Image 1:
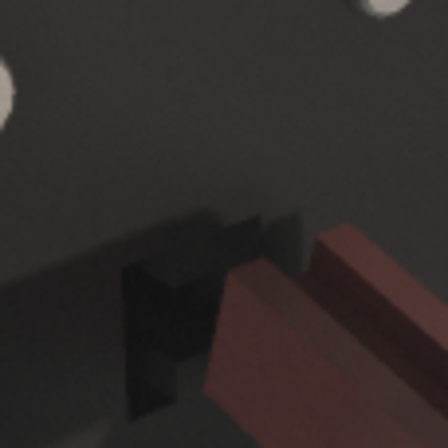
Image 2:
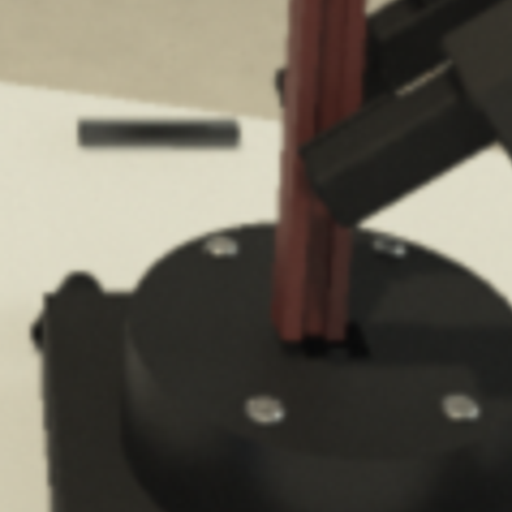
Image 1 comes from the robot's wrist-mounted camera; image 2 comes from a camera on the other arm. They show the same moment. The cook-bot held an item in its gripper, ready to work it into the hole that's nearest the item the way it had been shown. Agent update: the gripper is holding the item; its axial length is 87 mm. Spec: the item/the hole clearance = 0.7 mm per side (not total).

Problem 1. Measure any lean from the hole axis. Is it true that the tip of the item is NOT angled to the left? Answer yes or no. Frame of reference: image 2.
yes

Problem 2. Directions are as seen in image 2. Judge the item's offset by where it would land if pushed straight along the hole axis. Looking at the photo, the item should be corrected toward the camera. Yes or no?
No

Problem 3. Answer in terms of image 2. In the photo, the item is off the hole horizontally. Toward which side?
The left side

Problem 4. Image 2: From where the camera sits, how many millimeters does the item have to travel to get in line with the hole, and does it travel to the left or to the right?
5 mm, to the right

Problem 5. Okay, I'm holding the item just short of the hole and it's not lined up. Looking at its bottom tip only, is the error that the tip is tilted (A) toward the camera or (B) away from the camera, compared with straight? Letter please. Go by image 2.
A

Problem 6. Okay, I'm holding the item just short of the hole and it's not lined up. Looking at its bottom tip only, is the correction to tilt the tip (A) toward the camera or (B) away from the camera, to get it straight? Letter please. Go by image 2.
B
